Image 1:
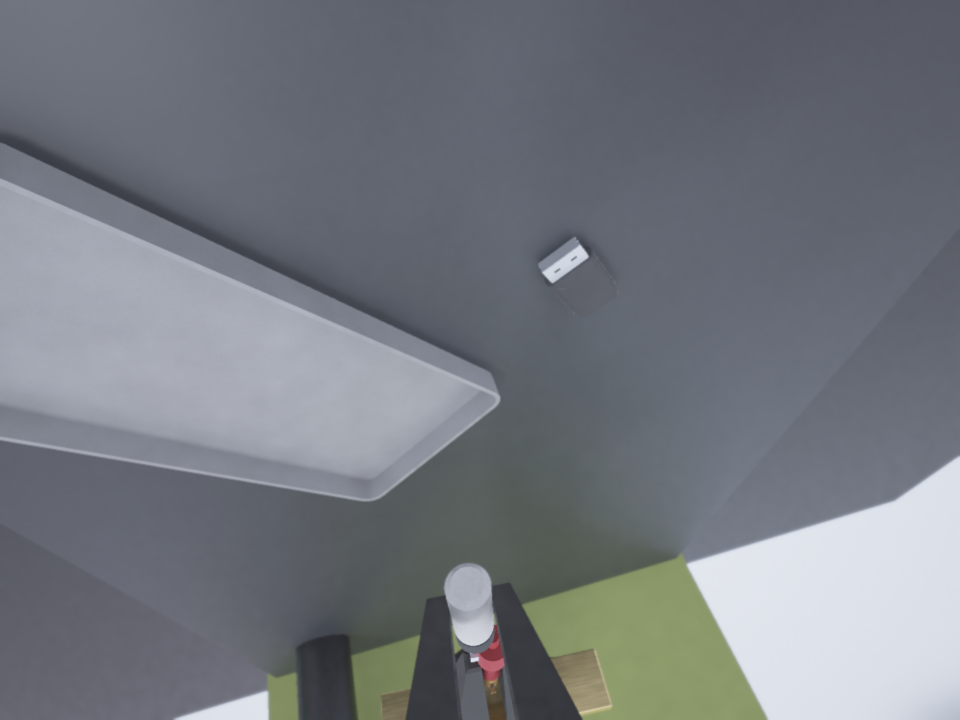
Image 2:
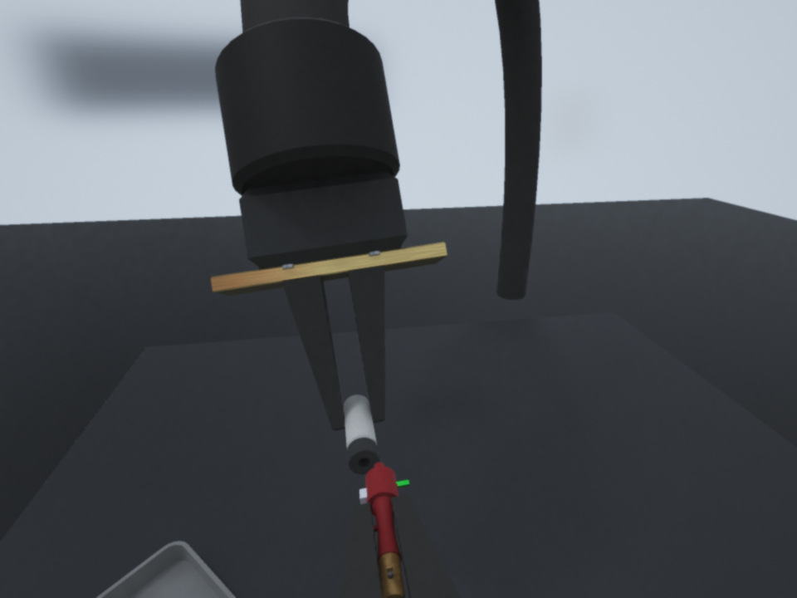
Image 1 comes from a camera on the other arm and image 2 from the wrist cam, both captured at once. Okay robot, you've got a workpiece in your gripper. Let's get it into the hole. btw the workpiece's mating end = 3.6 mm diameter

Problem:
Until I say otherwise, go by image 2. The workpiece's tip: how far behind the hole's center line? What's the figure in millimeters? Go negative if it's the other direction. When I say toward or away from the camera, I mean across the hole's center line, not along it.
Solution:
-0.9

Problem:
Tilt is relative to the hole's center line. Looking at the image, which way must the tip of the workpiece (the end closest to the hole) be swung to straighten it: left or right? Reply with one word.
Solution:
left

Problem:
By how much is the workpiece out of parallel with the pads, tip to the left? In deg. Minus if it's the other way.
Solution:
-2.7
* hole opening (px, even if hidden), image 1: (475, 632)
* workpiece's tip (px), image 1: (493, 636)
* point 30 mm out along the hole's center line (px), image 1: (479, 661)
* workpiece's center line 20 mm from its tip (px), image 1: (491, 656)
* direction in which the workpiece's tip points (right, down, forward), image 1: [0.00, -0.71, -0.71]
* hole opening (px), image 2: (364, 462)
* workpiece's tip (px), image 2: (379, 466)
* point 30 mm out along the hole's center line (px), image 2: (373, 534)
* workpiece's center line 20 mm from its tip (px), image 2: (384, 513)
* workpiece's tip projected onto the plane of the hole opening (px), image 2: (377, 457)
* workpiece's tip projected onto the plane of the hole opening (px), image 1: (492, 632)

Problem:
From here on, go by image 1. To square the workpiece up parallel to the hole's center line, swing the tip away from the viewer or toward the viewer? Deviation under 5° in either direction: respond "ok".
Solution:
ok
